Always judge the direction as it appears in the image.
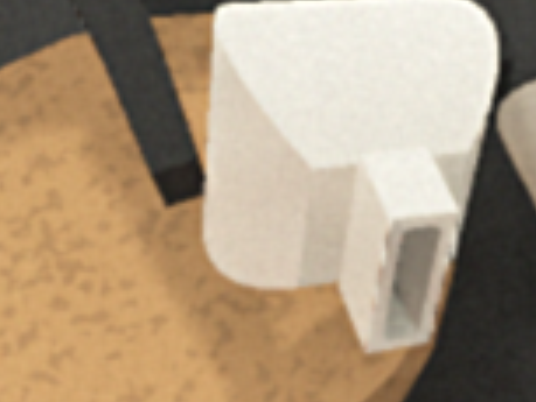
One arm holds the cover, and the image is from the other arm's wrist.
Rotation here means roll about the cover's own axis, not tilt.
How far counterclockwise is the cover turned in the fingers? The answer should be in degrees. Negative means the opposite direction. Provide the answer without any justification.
-17

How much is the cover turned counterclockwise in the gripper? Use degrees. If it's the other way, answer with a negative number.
-17
